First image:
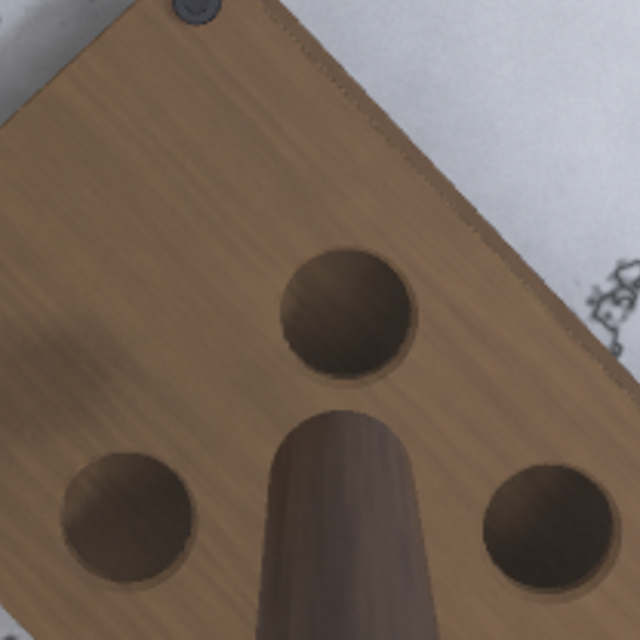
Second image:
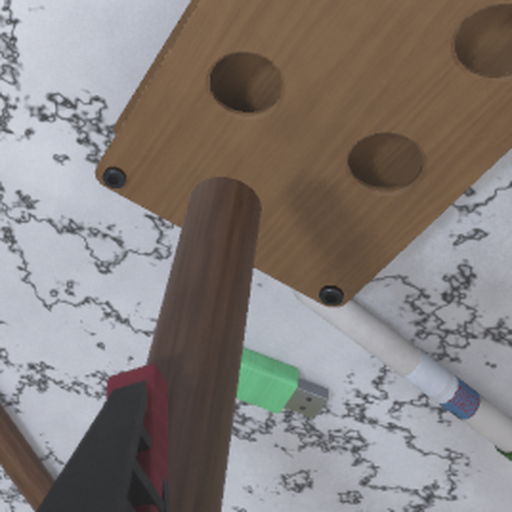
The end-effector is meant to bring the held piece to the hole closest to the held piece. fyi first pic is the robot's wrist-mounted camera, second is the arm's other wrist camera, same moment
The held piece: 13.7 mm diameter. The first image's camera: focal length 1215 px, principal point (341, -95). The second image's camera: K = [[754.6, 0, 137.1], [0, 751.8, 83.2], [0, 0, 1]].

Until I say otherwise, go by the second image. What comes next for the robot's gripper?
It's lined up and straight, so guide it straight in.
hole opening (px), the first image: (345, 317)
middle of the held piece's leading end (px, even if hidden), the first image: (341, 471)
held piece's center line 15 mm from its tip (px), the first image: (344, 557)
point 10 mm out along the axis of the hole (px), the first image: (346, 346)
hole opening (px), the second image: (244, 86)
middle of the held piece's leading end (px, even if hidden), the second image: (226, 199)
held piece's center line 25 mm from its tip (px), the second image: (207, 294)
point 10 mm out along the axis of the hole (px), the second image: (240, 109)
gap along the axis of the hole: 41.1 mm
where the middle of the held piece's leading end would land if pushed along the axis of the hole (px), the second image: (247, 90)
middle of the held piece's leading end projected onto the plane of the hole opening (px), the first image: (337, 318)
